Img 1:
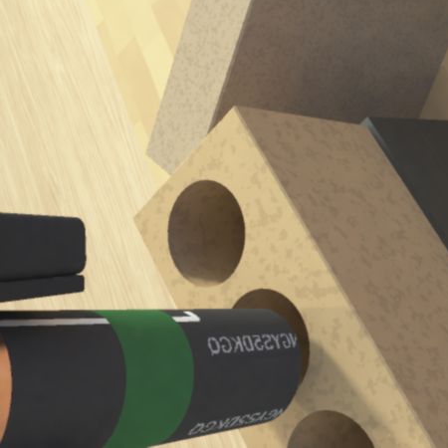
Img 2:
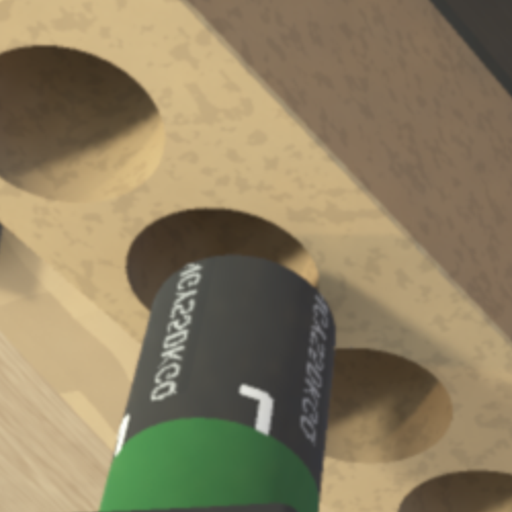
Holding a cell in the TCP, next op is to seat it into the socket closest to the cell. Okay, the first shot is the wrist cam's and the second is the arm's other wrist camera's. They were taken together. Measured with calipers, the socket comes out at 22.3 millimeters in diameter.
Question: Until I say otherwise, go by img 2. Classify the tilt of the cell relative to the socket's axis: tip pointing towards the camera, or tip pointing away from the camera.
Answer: away
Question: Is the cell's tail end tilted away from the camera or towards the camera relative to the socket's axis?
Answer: towards
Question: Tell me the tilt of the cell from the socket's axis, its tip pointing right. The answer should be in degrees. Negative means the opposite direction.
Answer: 1
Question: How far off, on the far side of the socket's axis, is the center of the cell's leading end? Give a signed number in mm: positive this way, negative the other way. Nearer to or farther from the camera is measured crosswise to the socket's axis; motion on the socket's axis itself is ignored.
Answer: 2.1
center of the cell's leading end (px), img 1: (258, 365)
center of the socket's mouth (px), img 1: (264, 345)
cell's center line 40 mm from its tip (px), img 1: (51, 387)
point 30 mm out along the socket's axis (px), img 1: (129, 380)
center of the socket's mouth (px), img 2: (221, 277)
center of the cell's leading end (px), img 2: (243, 326)
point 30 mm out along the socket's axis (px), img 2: (183, 503)
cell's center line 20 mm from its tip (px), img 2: (219, 459)
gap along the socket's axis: 4.8 mm
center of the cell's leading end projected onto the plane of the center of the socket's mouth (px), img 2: (248, 294)
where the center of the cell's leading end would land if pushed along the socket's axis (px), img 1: (276, 360)
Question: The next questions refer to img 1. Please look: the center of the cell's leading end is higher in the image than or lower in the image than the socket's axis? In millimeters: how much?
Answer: lower, 3.3 mm
